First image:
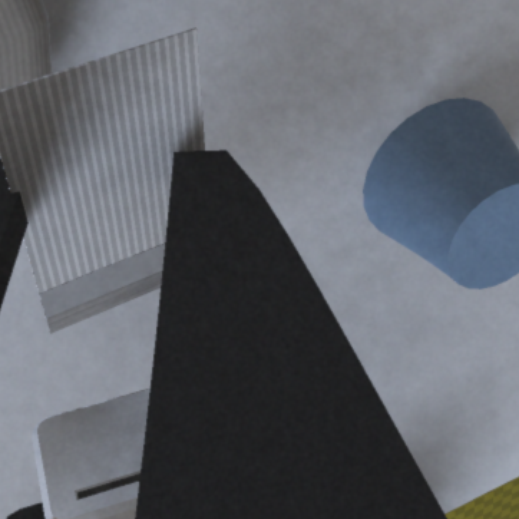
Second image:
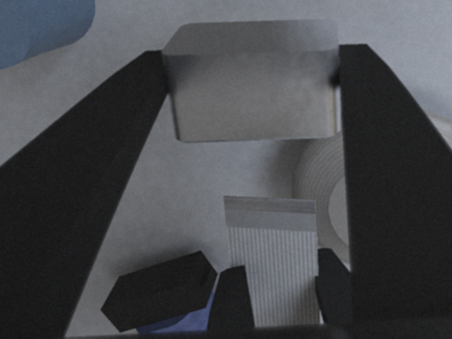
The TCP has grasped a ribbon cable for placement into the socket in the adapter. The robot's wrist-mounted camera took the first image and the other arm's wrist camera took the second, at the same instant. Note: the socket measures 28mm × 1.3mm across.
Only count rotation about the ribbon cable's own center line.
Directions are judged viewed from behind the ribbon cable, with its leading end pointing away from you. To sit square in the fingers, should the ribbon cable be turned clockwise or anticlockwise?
Clockwise
